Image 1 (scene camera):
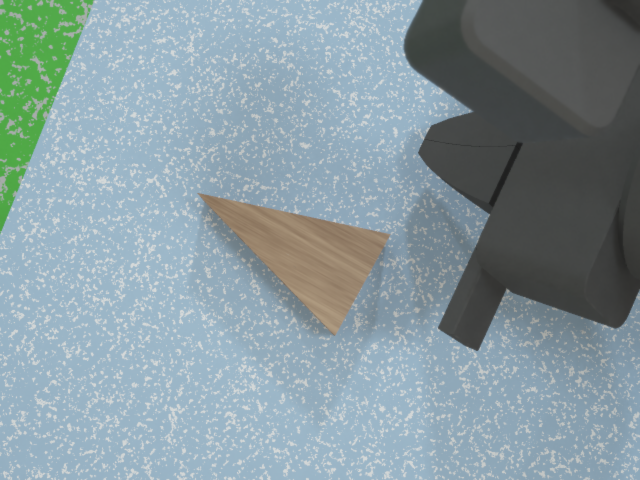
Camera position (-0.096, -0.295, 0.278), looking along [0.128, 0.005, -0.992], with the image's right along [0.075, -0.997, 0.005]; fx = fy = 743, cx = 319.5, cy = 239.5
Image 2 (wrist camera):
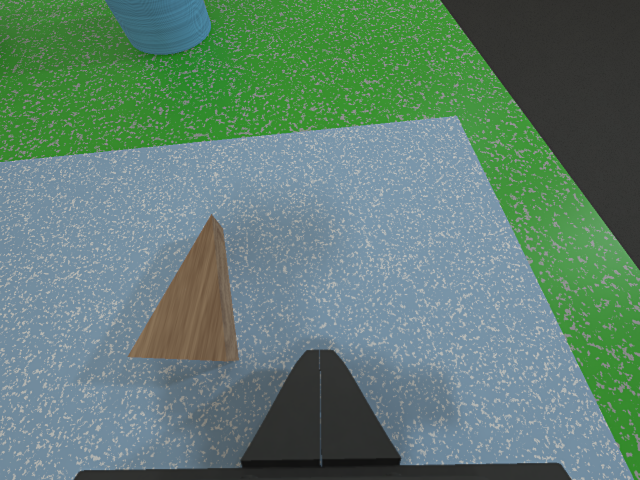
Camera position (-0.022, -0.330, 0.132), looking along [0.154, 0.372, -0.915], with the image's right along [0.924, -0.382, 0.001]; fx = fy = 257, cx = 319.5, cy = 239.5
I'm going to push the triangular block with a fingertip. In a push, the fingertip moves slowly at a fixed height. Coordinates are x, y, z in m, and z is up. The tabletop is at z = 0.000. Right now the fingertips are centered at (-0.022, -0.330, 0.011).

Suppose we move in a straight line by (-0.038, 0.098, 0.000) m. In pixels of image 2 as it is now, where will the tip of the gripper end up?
(186, 201)

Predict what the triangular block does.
It slides, and turns counterclockwise by about 25° (seen from above).
